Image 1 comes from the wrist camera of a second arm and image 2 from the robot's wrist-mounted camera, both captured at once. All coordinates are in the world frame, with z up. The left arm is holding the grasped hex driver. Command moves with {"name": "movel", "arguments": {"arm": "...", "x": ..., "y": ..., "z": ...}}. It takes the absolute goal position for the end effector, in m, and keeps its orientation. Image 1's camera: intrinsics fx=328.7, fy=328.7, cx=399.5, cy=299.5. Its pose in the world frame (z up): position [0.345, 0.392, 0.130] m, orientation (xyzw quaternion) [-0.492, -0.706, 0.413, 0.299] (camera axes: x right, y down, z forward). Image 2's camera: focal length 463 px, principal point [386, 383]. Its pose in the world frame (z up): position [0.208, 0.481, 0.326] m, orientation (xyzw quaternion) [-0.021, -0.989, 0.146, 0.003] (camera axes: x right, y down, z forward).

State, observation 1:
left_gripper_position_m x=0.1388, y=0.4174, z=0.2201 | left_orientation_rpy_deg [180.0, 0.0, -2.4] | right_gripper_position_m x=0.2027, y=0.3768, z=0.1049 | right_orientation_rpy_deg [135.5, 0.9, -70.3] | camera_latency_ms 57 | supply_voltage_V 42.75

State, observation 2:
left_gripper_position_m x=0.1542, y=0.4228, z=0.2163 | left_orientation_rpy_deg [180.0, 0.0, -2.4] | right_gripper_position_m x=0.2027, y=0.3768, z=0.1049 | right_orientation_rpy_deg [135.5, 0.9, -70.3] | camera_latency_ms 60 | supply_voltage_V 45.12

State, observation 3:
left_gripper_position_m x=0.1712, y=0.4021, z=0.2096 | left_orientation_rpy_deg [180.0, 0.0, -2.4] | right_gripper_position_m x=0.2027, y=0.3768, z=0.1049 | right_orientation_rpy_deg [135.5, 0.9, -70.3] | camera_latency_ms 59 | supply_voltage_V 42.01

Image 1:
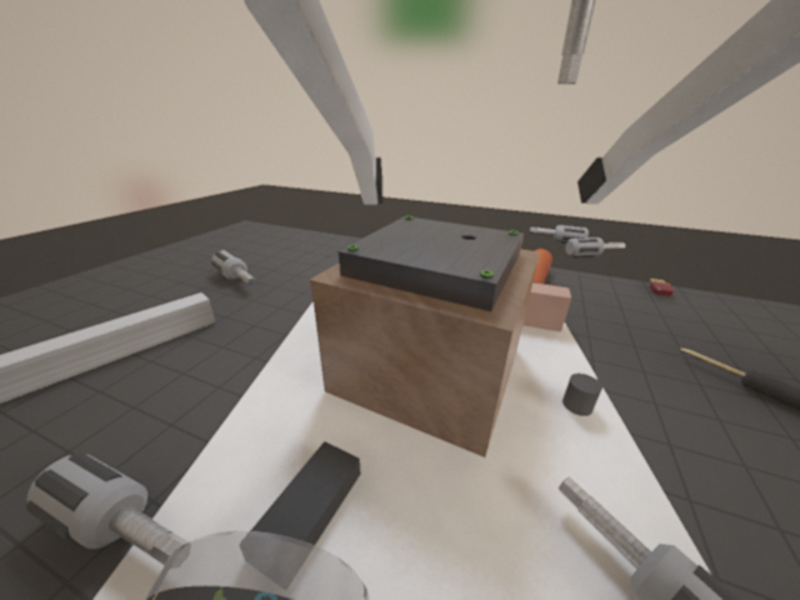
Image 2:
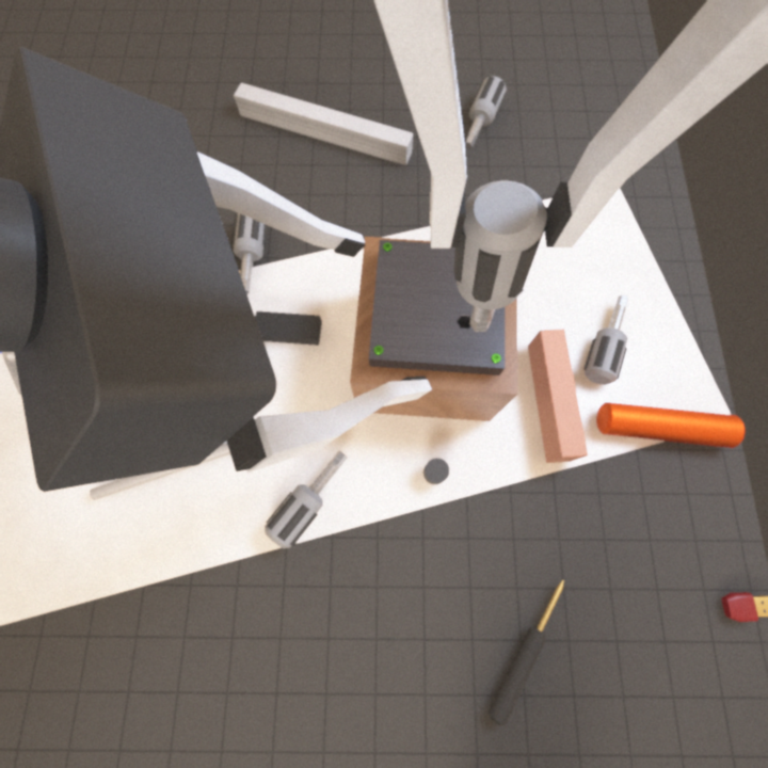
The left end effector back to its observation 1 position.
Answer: {"name": "movel", "arguments": {"arm": "left", "x": 0.1388, "y": 0.4174, "z": 0.2201}}
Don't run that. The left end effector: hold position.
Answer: {"name": "movel", "arguments": {"arm": "left", "x": 0.1712, "y": 0.4021, "z": 0.2096}}
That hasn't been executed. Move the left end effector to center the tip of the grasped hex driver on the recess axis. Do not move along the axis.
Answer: {"name": "movel", "arguments": {"arm": "left", "x": 0.1626, "y": 0.3678, "z": 0.2096}}
